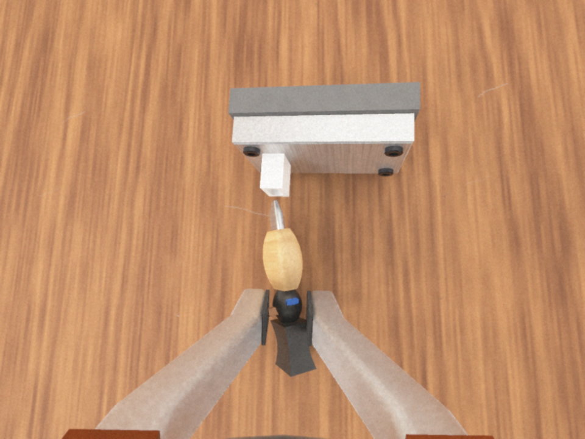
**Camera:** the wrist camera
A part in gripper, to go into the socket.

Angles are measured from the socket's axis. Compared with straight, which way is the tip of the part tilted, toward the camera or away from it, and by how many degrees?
Toward the camera, 3°
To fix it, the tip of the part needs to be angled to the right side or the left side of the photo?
It needs to be angled to the right side.
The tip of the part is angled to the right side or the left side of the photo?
It is angled to the left side.
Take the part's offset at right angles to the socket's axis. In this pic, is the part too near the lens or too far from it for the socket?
Too far
